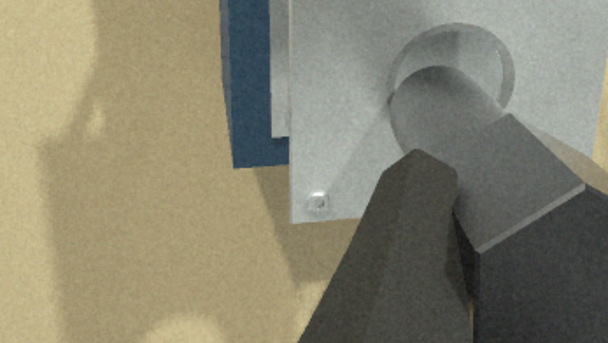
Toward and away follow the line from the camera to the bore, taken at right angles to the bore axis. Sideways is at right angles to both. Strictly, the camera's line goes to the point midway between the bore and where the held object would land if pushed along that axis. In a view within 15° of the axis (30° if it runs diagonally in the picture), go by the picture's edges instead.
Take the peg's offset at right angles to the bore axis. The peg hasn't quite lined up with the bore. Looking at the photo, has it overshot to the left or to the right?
It has overshot to the left.
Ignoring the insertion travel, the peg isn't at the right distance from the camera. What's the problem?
It's too far from the camera.
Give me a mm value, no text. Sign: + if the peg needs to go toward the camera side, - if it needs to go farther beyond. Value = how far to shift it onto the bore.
2.3
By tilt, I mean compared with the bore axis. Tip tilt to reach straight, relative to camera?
14° toward the camera.
